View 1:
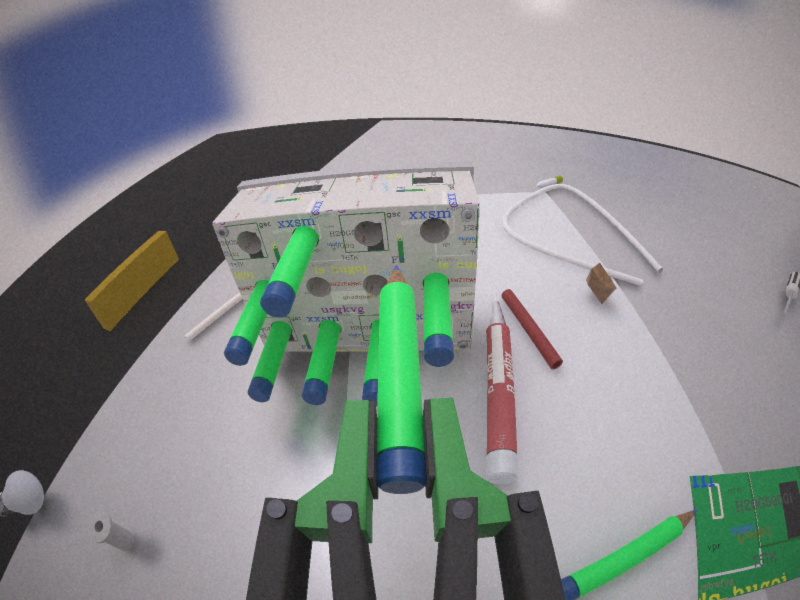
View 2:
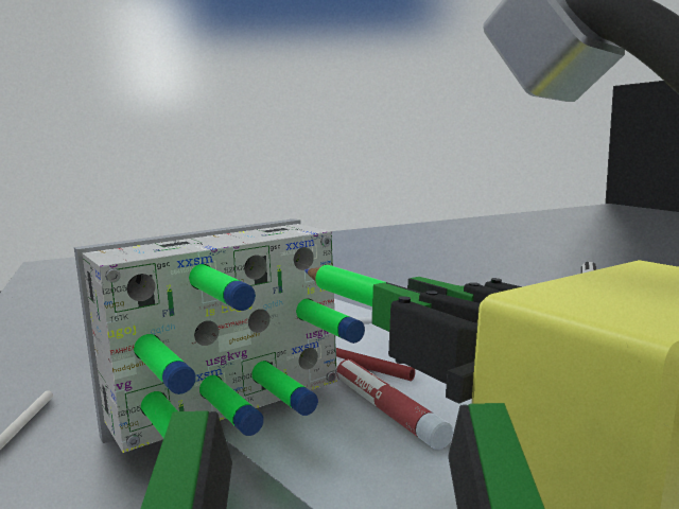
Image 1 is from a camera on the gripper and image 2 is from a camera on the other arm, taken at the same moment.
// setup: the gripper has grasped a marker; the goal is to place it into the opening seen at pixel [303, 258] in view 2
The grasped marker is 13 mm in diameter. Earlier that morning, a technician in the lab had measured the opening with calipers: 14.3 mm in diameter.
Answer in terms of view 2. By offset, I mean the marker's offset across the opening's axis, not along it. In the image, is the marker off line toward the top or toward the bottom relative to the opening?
Toward the bottom
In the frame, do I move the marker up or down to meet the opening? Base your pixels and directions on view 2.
up
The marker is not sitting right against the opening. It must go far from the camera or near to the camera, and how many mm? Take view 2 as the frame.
Far from the camera, by 16 mm.
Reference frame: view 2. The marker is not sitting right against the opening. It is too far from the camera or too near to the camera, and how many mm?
Too near to the camera, by 16 mm.
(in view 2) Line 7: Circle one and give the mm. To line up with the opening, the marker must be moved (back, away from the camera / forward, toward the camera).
Back, away from the camera, 16 mm
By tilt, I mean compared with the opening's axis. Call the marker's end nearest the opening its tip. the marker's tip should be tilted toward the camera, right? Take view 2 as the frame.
no
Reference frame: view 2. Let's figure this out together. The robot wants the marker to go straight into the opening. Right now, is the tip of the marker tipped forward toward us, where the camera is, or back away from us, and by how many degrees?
Forward toward us, 4 degrees.
